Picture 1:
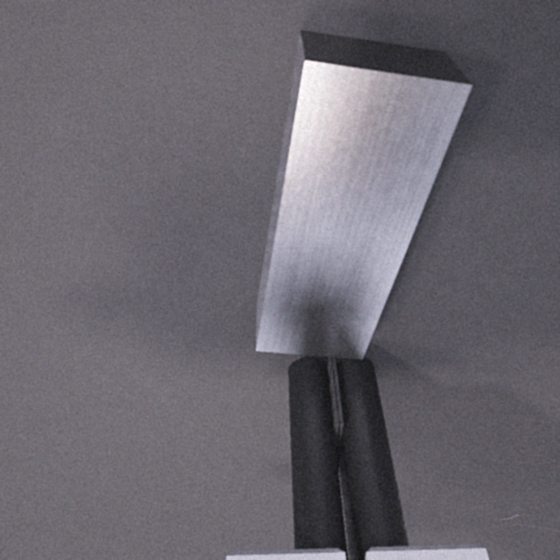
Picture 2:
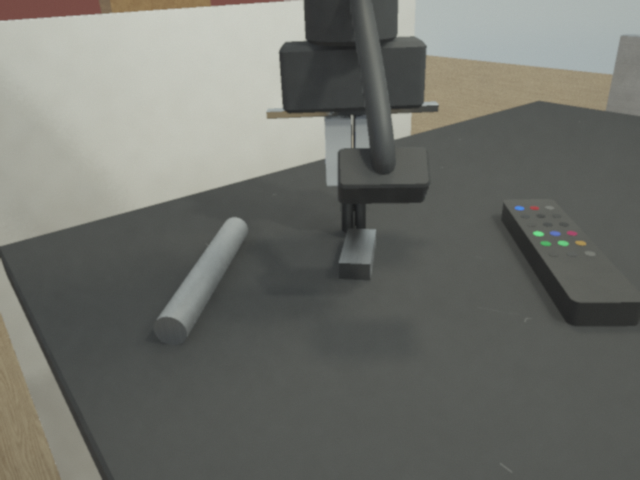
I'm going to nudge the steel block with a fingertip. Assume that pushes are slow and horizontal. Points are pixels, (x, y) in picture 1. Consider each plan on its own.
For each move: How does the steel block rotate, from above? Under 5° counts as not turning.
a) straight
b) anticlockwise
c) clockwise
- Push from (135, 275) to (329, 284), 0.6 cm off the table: b
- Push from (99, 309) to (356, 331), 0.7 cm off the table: b
